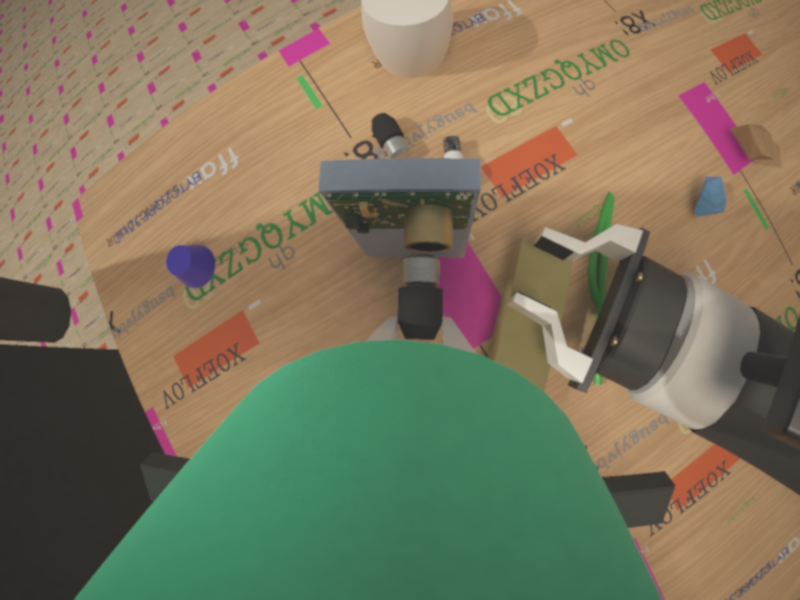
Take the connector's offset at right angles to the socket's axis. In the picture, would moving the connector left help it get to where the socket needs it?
No
